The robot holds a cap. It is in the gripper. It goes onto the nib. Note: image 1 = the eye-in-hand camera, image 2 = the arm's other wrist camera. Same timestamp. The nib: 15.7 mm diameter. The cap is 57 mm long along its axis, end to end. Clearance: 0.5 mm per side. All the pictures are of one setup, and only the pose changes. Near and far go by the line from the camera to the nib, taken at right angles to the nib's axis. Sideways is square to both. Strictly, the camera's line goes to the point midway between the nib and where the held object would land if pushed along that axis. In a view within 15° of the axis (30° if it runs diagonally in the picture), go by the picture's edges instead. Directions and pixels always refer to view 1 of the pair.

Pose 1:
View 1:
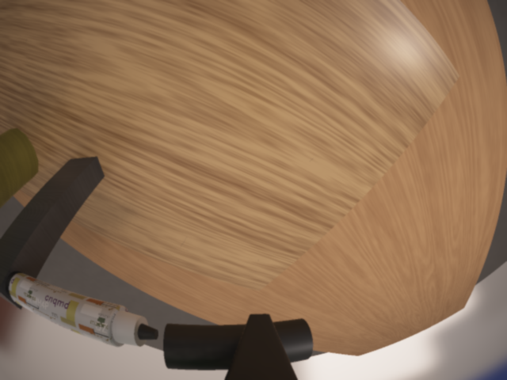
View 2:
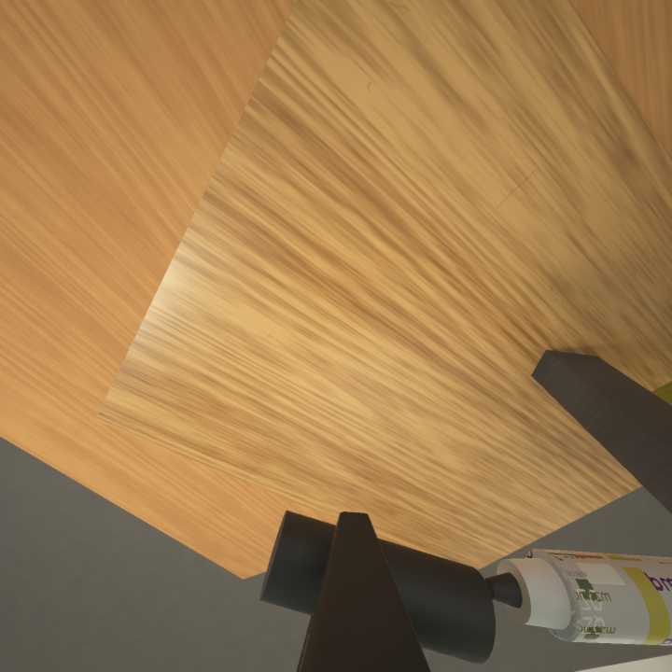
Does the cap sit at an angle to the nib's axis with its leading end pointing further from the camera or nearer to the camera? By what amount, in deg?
nearer, 10°

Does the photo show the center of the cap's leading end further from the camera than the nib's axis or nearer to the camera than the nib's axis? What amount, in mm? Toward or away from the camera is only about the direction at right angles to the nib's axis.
nearer, 2.6 mm

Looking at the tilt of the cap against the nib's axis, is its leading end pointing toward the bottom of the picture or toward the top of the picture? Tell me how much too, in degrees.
down, 5°
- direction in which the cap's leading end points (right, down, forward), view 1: [-0.98, -0.05, -0.20]

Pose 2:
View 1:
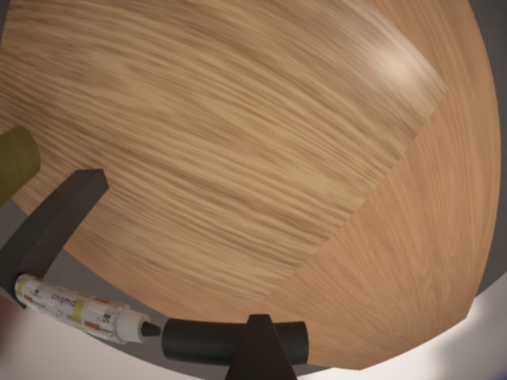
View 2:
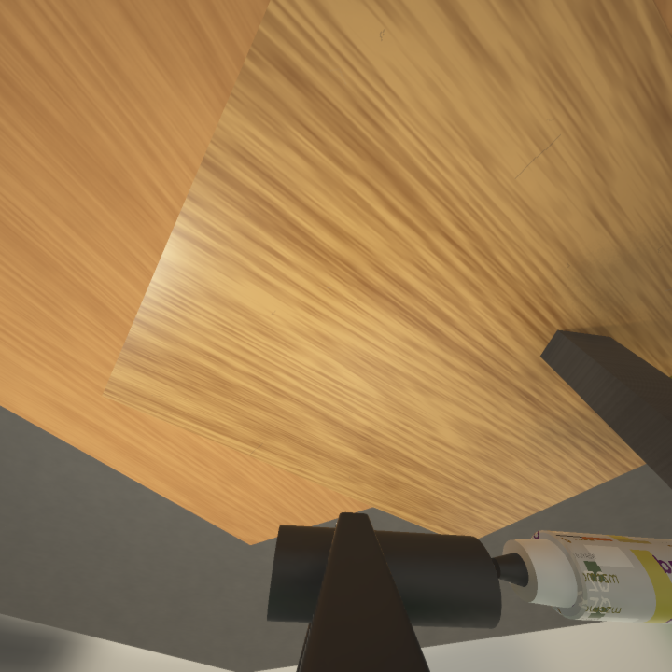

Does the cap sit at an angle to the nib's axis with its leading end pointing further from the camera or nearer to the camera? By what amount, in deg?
further, 1°

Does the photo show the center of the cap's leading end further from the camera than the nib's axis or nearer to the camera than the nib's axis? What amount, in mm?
nearer, 0.9 mm

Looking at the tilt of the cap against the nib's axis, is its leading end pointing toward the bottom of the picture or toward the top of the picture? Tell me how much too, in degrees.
0°
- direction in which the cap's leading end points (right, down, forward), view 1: [-1.00, 0.01, 0.01]
